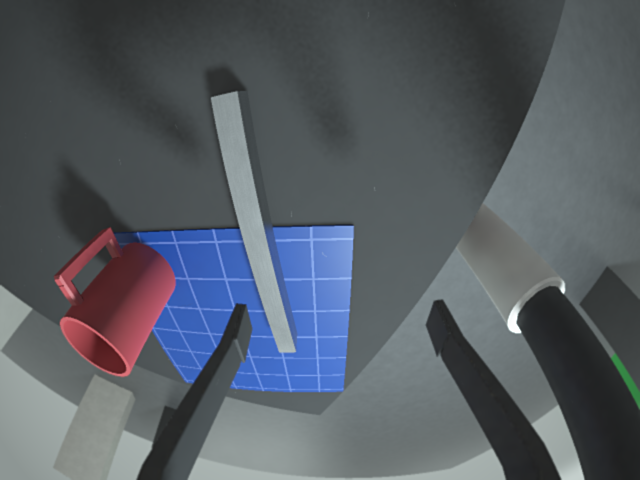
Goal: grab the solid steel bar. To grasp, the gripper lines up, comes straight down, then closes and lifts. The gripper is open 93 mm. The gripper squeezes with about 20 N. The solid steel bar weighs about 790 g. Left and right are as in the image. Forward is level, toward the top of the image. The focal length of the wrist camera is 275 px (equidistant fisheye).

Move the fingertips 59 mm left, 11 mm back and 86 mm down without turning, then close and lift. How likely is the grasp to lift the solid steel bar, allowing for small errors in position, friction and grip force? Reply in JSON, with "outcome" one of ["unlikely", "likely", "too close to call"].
{"outcome": "likely"}
